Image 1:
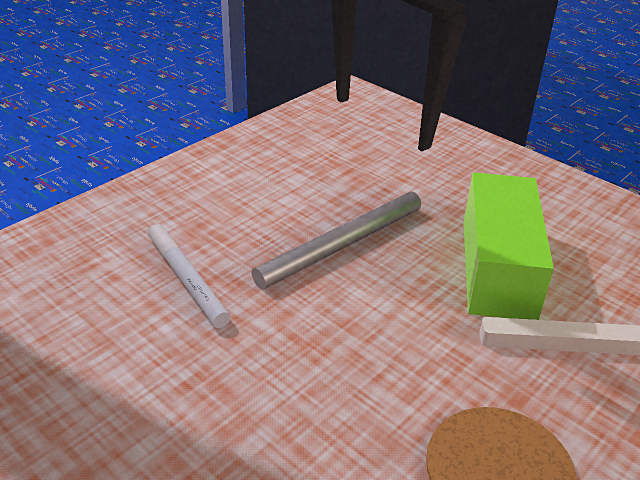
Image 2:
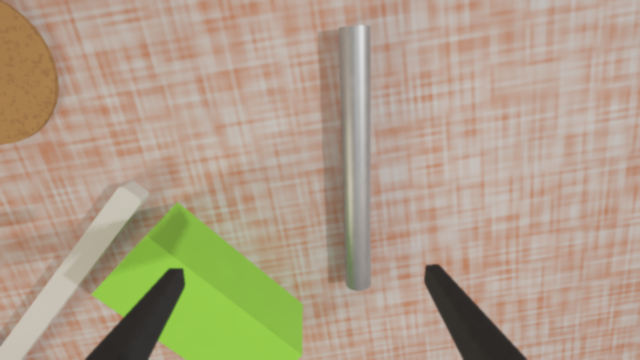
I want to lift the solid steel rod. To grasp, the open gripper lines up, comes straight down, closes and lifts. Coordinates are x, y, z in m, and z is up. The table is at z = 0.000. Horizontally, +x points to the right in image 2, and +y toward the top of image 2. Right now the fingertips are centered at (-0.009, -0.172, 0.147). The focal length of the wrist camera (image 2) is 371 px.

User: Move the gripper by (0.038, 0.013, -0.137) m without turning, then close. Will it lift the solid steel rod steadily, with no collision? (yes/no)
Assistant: yes

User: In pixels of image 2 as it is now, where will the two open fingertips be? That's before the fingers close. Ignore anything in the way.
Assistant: (293, 154) and (420, 154)
